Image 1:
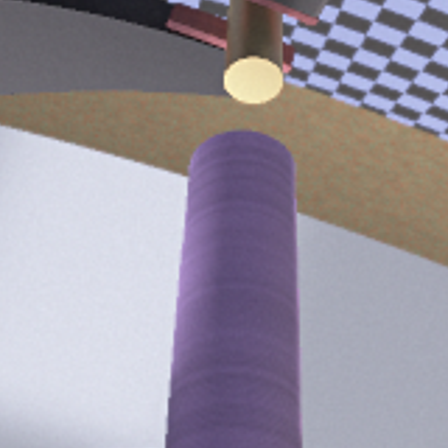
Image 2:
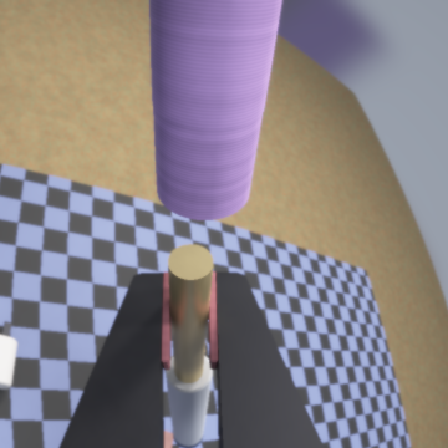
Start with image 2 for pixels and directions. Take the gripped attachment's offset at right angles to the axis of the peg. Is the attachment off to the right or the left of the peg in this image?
The right
